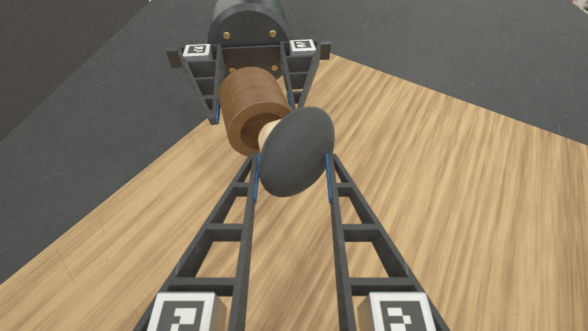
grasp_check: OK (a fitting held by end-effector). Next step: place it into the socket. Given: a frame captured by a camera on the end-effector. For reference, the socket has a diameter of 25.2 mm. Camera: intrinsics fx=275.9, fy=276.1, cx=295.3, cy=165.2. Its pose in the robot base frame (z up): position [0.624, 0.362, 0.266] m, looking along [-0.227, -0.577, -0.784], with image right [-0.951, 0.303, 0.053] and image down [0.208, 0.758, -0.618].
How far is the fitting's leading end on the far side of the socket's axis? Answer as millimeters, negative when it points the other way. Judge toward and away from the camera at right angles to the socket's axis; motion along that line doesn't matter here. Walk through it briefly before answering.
Leading end at (267, 134), socket at (263, 132)
Gap along the axis ≈ 9.0 mm
Pushed straight in, it lands at (263, 123)
Its miss has a component of 8.3 px nearer to the camera
Scale that way ≈ 1.45 px/mm
Offset = 8.3 / 1.45 = 5.7 mm
=> -5.7
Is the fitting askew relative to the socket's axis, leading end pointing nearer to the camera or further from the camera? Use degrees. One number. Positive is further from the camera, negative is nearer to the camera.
-8
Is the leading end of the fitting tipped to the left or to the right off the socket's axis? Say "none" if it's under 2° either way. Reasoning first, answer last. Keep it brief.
Leading end at (267, 134)
30 mm back along its center line: (314, 163)
If it were straight, that would be at (284, 177)
The difference has a component of 33.7 px to the right
At about 2.23 px/mm, that's 33.7 / 2.23 = 15.1 mm
Its tail end leans asin(15.1 / 30) = 30° that way, so its leading end points to the left
=> left
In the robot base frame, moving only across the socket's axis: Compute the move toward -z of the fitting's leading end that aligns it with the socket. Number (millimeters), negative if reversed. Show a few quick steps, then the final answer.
Move to the right ≈ -1.7 mm, along [-0.98, -0.02, 0.22]
Move further from the camera ≈ 5.7 mm, along [-0.22, 0.09, -0.97]
z: -1.7 × 0.22 + 5.7 × -0.97 = -5.9 mm
=> 5.9
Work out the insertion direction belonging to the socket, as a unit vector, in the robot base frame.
[0.00, -1.00, -0.09]
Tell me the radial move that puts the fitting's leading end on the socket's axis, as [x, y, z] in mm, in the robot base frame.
[0.4, 0.5, -5.9]
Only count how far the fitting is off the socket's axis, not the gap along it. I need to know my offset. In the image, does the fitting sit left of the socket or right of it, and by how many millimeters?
Right of it, 1.7 mm
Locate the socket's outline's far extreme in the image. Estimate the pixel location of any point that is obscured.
(269, 147)
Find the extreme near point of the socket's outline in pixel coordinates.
(256, 114)
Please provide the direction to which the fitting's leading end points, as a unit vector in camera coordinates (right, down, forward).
[-0.75, -0.49, 0.43]
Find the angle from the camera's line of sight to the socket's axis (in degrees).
41°
